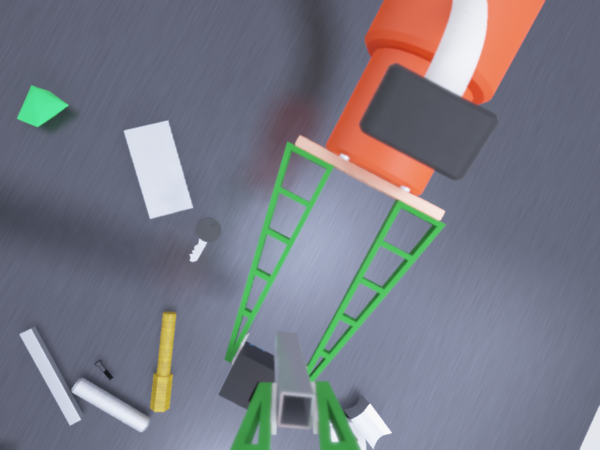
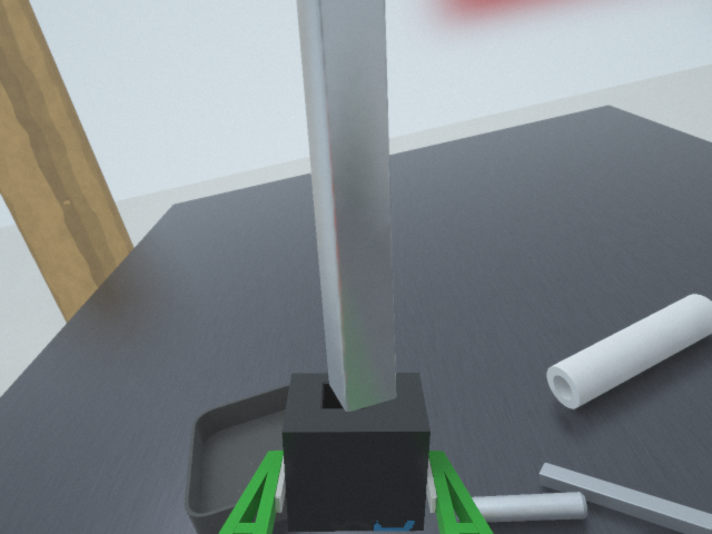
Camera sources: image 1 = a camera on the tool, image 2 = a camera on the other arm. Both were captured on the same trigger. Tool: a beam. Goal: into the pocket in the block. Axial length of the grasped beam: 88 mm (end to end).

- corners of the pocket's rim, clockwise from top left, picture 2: (324, 382), (363, 382), (364, 407), (322, 407)
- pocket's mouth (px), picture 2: (343, 394)
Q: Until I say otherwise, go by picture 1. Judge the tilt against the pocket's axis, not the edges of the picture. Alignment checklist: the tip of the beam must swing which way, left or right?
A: right
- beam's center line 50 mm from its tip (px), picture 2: (346, 116)
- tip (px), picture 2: (362, 389)
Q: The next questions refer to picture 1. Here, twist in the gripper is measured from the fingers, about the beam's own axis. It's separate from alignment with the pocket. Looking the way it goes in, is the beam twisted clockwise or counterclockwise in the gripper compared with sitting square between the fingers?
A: It's twisted clockwise in the gripper.
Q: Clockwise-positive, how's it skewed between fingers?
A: +7.6°
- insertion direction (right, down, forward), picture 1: [-0.02, 0.05, 1.00]
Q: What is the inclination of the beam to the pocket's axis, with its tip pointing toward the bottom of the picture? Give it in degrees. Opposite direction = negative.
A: -1.4
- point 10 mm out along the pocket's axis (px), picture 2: (343, 362)
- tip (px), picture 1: (285, 342)
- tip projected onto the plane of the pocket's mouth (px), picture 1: (286, 332)
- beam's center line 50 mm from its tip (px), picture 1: (290, 372)
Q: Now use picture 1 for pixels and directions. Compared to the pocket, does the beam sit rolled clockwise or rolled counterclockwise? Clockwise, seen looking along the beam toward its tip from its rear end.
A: counterclockwise
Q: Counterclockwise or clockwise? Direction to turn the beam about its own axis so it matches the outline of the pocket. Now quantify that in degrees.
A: clockwise, 20.7 degrees
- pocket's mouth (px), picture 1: (262, 396)
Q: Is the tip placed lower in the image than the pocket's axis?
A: no
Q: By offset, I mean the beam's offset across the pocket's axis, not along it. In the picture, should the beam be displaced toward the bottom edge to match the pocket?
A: Yes
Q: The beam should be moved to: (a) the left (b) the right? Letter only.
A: a
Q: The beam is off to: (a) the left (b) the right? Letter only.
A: b
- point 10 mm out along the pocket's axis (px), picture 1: (261, 402)
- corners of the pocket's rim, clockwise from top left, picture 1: (257, 382), (276, 391), (266, 410), (248, 400)
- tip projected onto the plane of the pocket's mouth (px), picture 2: (361, 499)
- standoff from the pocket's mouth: 27.5 mm
